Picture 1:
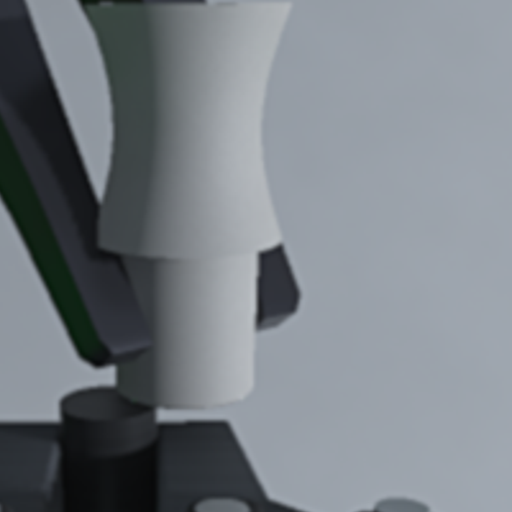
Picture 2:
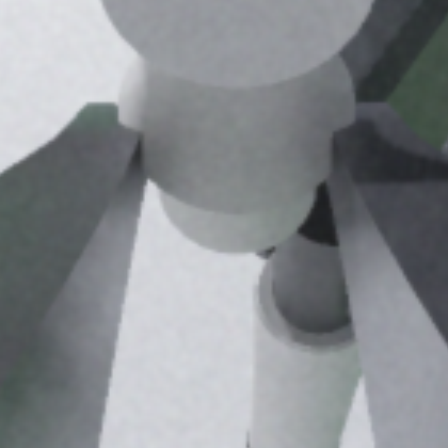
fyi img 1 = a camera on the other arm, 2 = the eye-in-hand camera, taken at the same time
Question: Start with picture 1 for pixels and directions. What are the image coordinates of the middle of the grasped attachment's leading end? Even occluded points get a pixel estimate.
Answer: [183, 386]
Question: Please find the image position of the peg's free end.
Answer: [108, 401]
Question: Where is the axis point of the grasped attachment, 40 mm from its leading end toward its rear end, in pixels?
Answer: [187, 12]
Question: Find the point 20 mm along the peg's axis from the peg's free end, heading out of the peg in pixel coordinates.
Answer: [105, 221]
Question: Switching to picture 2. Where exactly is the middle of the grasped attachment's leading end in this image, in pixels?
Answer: [236, 181]
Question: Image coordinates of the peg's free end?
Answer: [334, 194]
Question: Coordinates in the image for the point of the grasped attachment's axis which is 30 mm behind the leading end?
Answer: [236, 33]
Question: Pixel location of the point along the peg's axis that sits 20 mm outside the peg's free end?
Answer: [348, 105]
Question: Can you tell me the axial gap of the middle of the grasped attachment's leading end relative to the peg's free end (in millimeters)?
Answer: 0.1 mm
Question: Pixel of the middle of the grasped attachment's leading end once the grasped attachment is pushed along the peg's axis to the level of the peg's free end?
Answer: [236, 182]
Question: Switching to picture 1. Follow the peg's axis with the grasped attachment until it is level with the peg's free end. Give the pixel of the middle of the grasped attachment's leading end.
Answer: [183, 387]
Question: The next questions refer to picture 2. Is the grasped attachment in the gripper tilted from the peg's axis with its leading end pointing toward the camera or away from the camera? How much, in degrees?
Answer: 0.0°
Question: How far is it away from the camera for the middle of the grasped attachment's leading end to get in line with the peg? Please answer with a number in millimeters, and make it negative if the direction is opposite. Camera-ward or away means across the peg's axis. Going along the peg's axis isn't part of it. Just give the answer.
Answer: -0.6
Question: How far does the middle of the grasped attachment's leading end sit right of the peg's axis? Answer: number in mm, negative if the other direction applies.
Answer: -9.6
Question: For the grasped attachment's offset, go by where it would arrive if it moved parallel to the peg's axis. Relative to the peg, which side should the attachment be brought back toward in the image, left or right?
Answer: Right
